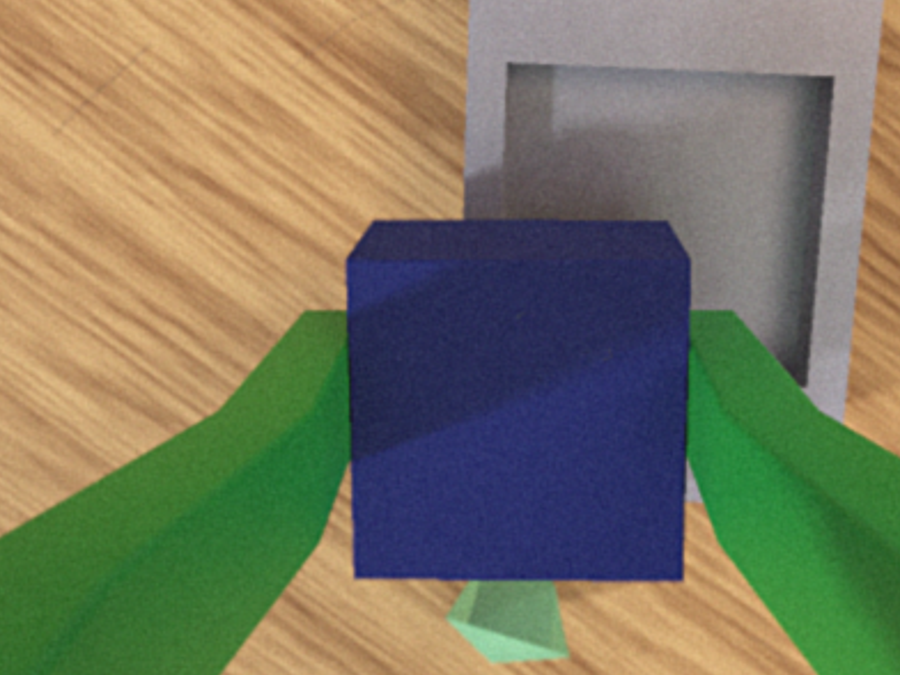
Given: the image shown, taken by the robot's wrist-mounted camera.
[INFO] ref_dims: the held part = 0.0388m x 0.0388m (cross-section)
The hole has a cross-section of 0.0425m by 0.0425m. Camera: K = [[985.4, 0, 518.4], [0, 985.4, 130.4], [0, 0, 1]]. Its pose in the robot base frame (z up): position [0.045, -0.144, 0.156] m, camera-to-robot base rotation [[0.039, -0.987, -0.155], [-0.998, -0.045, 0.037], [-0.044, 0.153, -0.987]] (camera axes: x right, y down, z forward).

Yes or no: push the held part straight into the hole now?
No. Turn the held part 2° clockwise, as seen from its tail end. Shift the held part 20 mm to the right and 16 mm toward the viewer. Then guide it straight in.

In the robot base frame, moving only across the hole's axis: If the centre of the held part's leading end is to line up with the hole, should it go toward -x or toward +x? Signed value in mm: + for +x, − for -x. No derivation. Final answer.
19

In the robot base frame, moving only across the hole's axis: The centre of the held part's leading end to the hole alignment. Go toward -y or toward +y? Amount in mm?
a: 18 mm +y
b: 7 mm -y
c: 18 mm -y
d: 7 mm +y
c

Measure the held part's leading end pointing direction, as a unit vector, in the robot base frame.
[-0.02, 0.03, -1.00]

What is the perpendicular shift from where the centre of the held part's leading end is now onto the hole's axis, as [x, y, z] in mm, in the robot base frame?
[18.6, -17.8, 0.0]

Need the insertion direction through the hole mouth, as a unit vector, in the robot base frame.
[0.00, 0.00, -1.00]

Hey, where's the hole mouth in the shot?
[659, 228]

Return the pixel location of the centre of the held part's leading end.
[520, 359]

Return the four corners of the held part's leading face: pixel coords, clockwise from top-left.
[373, 218], [667, 219], [661, 495], [379, 493]

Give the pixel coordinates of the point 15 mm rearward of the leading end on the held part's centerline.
[518, 405]

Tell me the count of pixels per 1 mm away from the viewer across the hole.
7.3

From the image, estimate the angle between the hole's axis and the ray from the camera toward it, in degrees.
15

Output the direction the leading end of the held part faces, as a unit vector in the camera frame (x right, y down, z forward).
[0.01, -0.14, 0.99]

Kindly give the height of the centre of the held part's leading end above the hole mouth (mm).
2

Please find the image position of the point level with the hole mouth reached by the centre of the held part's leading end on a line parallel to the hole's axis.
[520, 354]
